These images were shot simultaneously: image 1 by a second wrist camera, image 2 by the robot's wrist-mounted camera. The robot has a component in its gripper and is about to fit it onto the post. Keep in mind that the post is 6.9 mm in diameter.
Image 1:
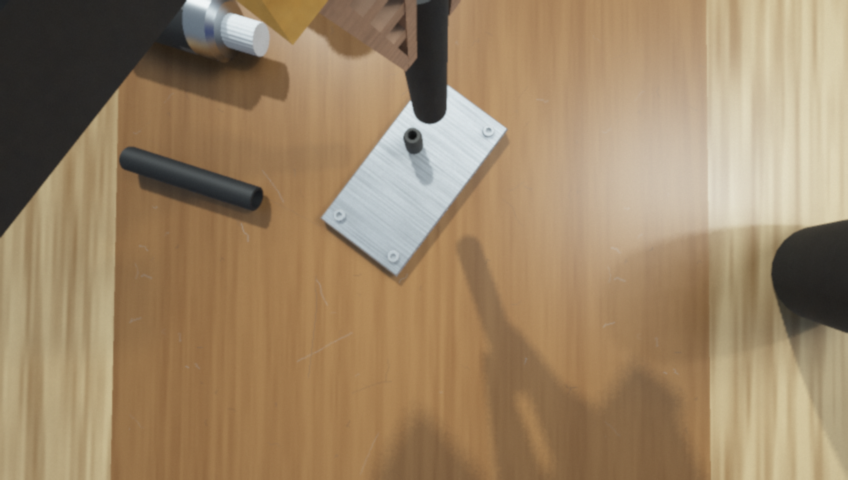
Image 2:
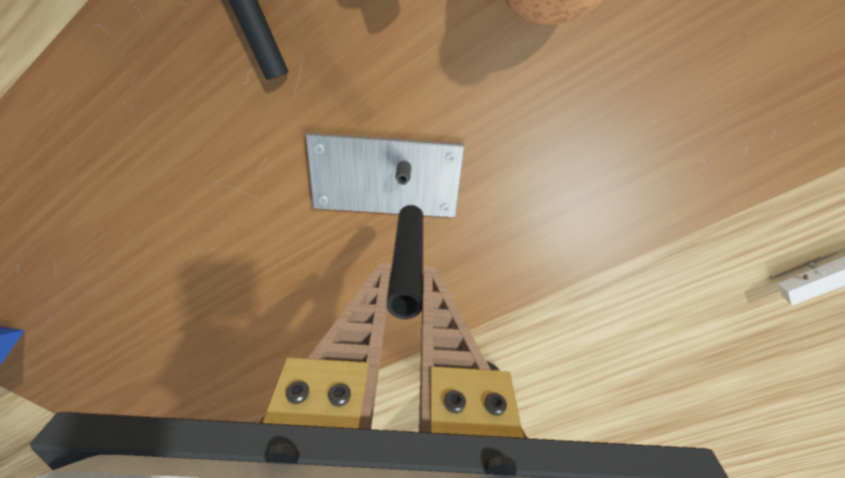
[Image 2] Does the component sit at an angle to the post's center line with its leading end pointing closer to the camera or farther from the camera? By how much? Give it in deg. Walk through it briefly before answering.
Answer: Leading end at [411, 215]
50 mm back along its center line: [405, 300]
If it were straight, that would be at [404, 305]
The difference has a component of 5.0 px closer to the camera
At about 2.74 px/mm, that's 5.0 / 2.74 = 1.8 mm
Its tail end leans asin(1.8 / 50) = 2° that way, so its leading end points farther from the camera
Final answer: 2 degrees farther
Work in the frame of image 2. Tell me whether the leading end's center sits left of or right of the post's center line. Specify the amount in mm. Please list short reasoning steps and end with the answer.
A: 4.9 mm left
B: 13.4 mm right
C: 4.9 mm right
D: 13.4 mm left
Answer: Leading end at [411, 215], post at [402, 179]
Gap along the axis ≈ 23.1 mm
Pushed straight on, it lands at [413, 189]
Its miss has a component of 11.4 px right
Scale that way ≈ 2.31 px/mm
Offset = 11.4 / 2.31 = 4.9 mm
Final answer: C
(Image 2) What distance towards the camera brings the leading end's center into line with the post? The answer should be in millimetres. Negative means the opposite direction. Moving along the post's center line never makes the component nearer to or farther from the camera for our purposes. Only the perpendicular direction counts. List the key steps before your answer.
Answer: Image 2: leading end at [411, 215], post at [402, 179]
Image 1: leading end at [430, 107], post at [412, 135]
Let g be the gap along the axis, d the offset away from image 2's camera, and s the offset to the right in image 2
s ≈ 5.0 mm
In image 2 it looks 13.2 mm out along the axis: 0.41 g + 0.91 d - 0.03 s = 13.2
In image 1 it looks 6.4 mm out along the axis: 0.28 g - 0.75 d + 0.6 s = 6.4
Solving: g = 23.3 mm, d = 4.2 mm
Final answer: 4.2
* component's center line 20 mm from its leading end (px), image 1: [426, 74]
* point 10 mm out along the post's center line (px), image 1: [410, 126]
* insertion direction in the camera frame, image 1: [0.02, 0.02, 1.00]
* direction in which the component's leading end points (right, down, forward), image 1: [0.05, 0.04, 1.00]
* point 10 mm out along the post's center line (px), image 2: [401, 189]
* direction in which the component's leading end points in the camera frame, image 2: [0.00, -0.51, 0.86]
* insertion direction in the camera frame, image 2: [0.01, -0.54, 0.84]
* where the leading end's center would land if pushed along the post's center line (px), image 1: [430, 131]
